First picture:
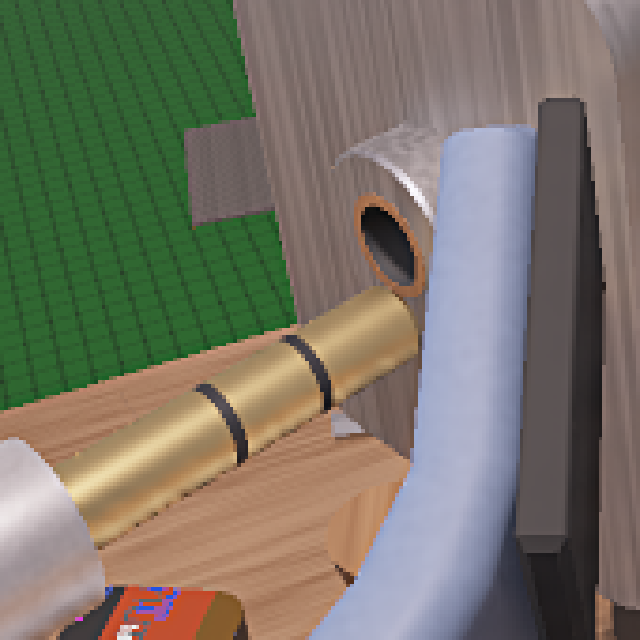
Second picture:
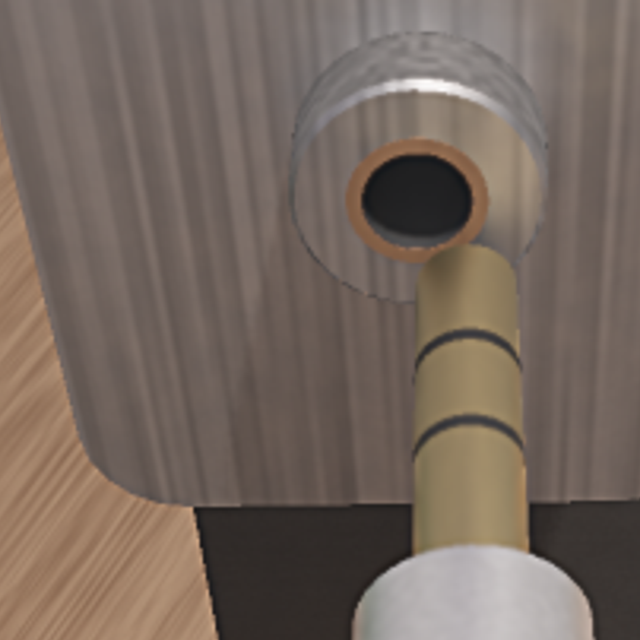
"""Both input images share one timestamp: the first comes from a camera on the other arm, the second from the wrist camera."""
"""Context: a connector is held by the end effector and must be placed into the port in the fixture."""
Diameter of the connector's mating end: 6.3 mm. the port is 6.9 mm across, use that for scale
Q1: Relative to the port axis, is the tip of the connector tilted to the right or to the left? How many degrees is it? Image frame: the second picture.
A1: Left, 1°
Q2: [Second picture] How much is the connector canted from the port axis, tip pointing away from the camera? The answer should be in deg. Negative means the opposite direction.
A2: 0
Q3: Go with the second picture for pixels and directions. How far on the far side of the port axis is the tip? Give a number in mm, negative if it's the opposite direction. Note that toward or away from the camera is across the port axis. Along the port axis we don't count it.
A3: 4
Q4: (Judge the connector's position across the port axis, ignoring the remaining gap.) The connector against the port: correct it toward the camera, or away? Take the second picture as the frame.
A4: toward the camera
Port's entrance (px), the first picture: (389, 246)
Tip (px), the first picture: (401, 317)
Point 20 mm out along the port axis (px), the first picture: (165, 366)
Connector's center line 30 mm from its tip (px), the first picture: (53, 522)
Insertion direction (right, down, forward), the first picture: [0.73, -0.38, 0.56]
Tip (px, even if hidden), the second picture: (465, 278)
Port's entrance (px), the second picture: (417, 202)
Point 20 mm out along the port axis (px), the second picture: (406, 420)
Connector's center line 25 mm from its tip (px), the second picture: (470, 562)
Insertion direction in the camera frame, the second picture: [0.06, -0.80, 0.60]
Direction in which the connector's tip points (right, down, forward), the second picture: [0.04, -0.80, 0.60]
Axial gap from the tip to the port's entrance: 2 mm
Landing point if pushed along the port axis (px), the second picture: (466, 259)
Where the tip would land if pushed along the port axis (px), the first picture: (420, 306)
